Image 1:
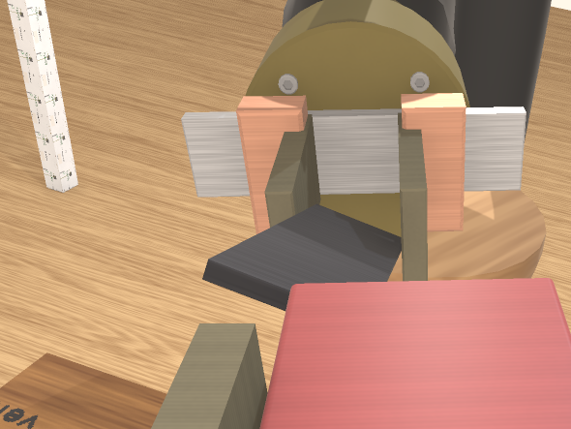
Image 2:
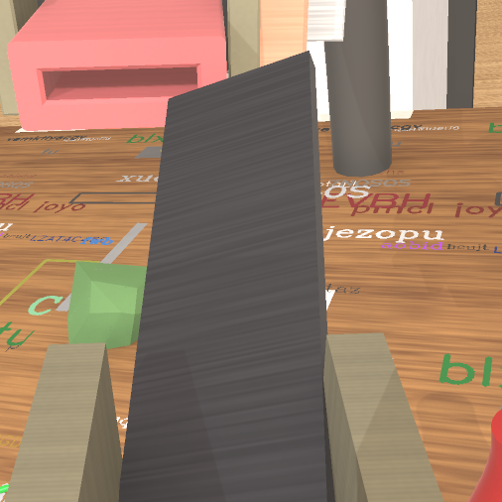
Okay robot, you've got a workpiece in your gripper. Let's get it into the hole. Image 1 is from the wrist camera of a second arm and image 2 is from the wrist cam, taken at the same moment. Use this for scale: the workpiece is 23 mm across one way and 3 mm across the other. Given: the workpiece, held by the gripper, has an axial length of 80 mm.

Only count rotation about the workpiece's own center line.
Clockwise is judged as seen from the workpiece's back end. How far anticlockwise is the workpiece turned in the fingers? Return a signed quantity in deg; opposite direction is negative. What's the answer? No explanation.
22.5
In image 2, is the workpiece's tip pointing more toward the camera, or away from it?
away
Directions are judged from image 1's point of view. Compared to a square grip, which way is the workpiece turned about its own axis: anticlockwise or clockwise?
clockwise
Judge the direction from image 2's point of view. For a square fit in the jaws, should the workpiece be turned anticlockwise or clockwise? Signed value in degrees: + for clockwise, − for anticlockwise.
22.5
